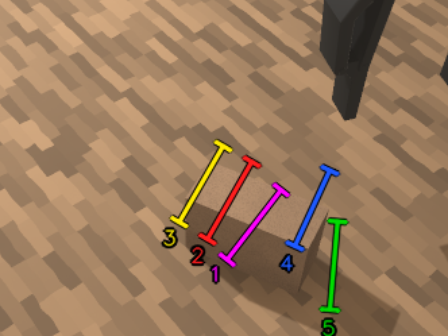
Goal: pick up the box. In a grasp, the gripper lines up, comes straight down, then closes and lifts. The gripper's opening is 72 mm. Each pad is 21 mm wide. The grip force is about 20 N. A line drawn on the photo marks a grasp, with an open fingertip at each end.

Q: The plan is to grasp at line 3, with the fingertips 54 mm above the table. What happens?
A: It's held firmly, and lifts cleanly.
